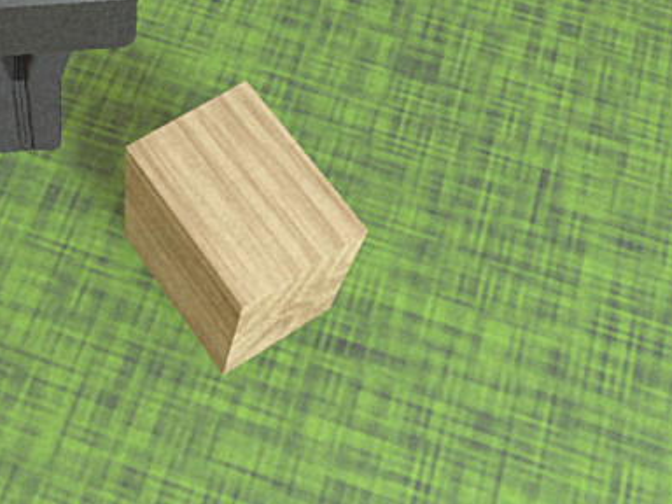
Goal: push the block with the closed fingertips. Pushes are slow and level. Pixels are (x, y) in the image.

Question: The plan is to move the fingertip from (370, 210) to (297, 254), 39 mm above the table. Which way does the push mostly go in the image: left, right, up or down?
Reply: left

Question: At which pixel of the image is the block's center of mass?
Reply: (234, 233)

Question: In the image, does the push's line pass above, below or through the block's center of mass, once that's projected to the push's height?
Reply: Below it

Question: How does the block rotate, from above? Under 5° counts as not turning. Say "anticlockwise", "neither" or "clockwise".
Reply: clockwise
